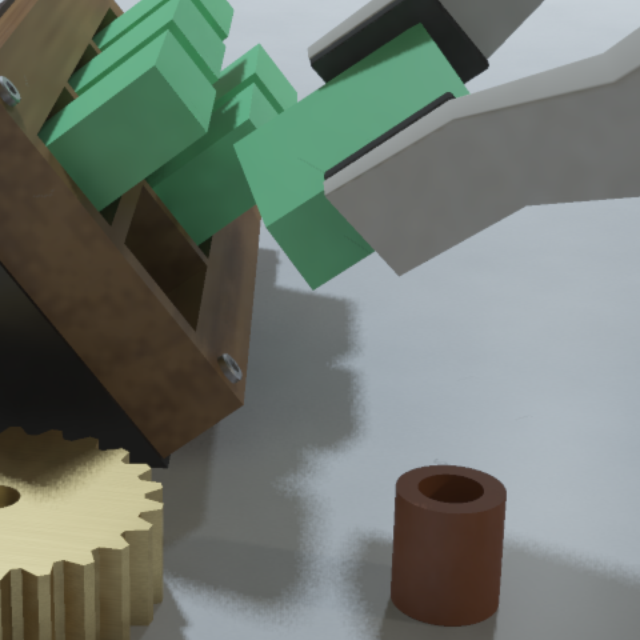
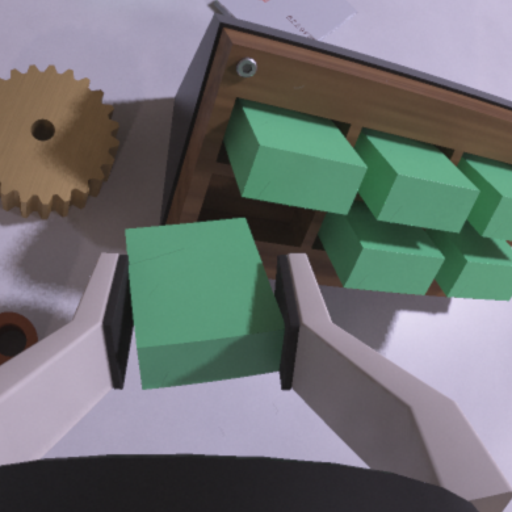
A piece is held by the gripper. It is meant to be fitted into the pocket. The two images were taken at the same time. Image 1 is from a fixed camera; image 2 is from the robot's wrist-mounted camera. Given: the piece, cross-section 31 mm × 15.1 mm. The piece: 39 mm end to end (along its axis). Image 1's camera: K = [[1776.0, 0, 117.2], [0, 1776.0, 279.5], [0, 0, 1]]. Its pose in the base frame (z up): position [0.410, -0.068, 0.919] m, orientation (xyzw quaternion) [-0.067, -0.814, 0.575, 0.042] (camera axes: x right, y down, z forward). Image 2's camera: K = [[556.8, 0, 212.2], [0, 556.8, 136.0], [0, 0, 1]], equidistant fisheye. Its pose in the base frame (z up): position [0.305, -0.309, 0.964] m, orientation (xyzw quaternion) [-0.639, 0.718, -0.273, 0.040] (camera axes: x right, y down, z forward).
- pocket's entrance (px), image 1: (168, 255)
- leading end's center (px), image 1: (271, 215)
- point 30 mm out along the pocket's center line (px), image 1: (296, 164)
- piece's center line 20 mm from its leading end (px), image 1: (370, 151)
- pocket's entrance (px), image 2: (259, 212)
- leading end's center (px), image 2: (186, 245)
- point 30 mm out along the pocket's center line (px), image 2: (280, 271)
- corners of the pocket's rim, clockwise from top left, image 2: (212, 173), (323, 194), (300, 247), (193, 230)
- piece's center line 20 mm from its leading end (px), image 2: (198, 300)
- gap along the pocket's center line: 25.8 mm
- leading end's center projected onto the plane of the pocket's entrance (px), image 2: (179, 195)
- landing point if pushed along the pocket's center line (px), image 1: (153, 298)
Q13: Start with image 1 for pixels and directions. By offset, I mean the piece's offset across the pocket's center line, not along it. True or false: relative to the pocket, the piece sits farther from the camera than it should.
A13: False
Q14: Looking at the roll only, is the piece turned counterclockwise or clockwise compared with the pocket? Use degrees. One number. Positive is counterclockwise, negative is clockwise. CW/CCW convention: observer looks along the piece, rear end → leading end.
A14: +16
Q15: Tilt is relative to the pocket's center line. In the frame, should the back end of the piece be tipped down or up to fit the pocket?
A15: up
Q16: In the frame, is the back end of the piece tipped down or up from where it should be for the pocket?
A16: down
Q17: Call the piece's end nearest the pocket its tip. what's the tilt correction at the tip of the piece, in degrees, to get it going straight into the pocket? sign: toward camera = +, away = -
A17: -5°
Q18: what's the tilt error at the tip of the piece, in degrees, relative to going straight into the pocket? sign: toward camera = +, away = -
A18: +5°
